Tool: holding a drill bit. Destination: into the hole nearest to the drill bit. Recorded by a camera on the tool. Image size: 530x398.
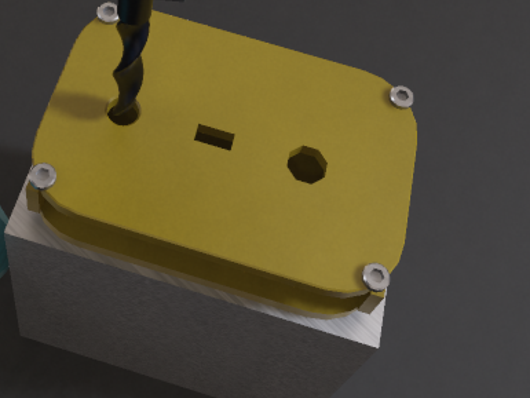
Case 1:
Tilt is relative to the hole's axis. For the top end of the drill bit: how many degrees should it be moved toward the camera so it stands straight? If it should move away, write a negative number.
+3°
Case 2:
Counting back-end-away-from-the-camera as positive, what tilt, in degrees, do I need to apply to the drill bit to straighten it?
-3 degrees
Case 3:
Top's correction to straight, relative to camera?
3° toward the camera.
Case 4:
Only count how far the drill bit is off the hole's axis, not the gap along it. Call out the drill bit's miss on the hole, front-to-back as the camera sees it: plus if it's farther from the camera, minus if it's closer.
-1 mm
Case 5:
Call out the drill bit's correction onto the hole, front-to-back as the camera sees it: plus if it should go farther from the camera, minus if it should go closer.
+1 mm
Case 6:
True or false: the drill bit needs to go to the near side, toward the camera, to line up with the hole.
False
